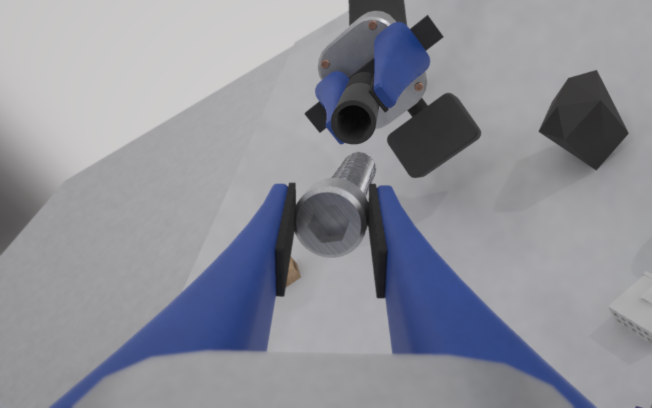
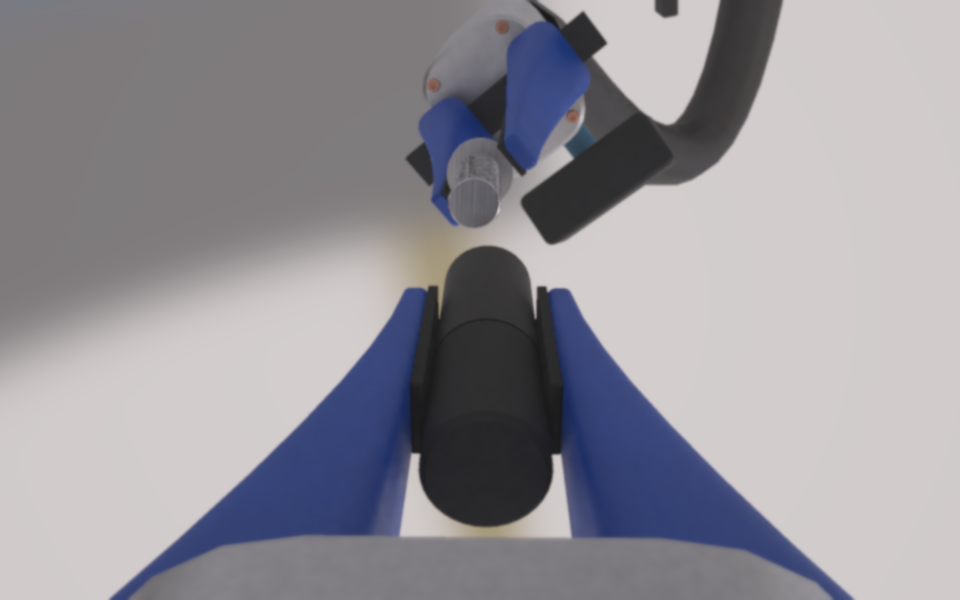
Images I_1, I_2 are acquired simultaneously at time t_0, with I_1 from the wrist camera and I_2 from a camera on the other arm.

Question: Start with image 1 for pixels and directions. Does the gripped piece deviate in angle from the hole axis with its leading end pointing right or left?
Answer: right
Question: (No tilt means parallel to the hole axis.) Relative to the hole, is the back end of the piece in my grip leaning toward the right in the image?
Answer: No
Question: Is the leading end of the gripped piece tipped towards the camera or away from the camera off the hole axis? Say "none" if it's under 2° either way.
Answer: away
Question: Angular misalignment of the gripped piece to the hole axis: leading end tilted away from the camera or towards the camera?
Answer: away
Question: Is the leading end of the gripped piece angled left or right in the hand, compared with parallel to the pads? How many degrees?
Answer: right, 9°
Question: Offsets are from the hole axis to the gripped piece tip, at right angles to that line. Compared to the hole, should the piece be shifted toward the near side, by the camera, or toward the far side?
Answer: Toward the near side, 8.7 mm.
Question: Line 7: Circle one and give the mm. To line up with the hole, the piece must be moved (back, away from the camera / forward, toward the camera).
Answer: Forward, toward the camera, 8.7 mm
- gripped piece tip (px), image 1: [359, 168]
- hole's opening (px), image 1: [353, 122]
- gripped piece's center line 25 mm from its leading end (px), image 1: [349, 186]
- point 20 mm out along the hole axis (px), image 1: [348, 136]
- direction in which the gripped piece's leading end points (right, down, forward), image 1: [0.17, -0.27, 0.95]
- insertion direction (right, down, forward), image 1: [0.12, -0.36, 0.93]
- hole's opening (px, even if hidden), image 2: [487, 286]
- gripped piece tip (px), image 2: [474, 203]
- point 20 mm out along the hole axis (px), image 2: [488, 254]
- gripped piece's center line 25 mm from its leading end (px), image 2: [477, 188]
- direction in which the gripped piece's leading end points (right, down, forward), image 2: [-0.02, 0.26, -0.96]
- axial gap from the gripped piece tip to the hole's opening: 24.9 mm
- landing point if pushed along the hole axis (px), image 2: [472, 236]
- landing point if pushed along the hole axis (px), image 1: [363, 148]
